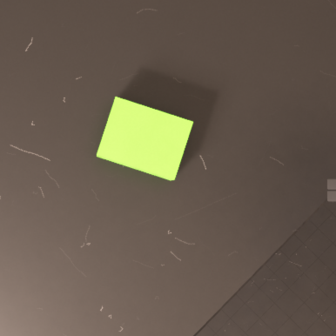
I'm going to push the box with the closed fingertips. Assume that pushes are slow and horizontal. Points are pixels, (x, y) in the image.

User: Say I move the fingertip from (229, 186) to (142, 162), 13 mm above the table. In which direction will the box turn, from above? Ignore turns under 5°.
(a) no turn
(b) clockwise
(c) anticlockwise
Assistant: b

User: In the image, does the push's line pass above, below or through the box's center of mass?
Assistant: Below it

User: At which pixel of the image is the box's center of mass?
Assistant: (143, 139)

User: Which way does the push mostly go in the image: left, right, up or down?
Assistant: left
